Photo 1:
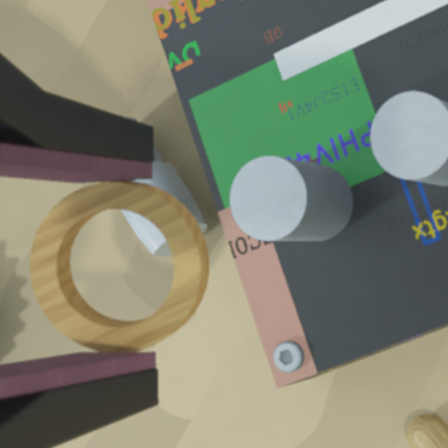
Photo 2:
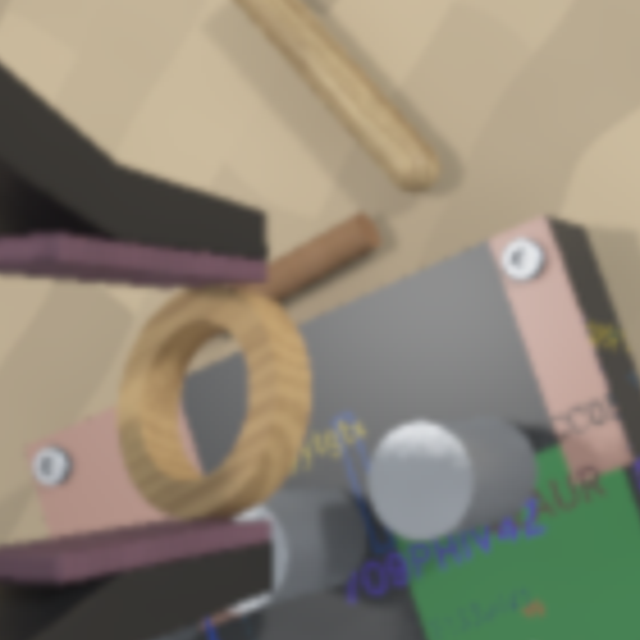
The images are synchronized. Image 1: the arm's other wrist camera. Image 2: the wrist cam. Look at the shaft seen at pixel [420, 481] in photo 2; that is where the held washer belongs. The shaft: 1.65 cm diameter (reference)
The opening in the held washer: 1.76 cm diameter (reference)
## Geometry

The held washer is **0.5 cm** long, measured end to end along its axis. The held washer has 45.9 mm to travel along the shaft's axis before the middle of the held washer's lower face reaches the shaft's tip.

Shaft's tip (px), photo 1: x=267, y=198
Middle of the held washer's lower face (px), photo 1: x=127, y=263
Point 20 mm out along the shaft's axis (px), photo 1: x=215, y=193
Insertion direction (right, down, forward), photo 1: [0.29, 0.04, 0.96]
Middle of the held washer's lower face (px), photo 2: x=231, y=404
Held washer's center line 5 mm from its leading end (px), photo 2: x=194, y=400
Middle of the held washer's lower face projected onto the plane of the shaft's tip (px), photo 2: x=421, y=397
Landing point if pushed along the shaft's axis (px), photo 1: x=266, y=259
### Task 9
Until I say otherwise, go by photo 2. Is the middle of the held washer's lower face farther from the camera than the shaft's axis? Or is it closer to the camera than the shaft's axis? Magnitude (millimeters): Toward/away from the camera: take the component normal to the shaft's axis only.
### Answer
Closer, 1 mm
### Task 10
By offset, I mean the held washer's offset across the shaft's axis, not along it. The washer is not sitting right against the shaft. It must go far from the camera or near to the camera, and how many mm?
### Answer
Far from the camera, by 1 mm.
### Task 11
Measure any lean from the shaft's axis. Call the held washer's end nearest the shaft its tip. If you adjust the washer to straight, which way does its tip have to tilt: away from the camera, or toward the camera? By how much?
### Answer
Away from the camera, 14 degrees
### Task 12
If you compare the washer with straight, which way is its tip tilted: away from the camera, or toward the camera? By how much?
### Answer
Toward the camera, 14 degrees
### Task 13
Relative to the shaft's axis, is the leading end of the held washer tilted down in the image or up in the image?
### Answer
Down
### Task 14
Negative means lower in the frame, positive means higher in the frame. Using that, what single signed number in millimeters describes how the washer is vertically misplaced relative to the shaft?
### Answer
+12 mm
